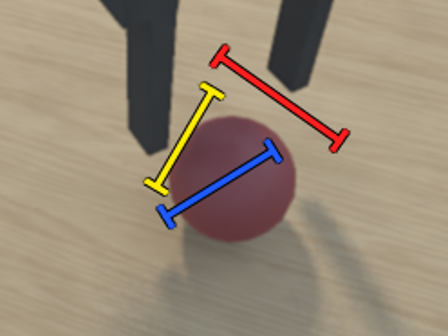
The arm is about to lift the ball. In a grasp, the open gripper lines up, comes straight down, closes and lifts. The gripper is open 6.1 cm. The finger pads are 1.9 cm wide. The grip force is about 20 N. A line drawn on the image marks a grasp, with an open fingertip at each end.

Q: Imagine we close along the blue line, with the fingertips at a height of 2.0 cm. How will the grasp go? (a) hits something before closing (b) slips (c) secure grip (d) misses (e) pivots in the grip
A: c
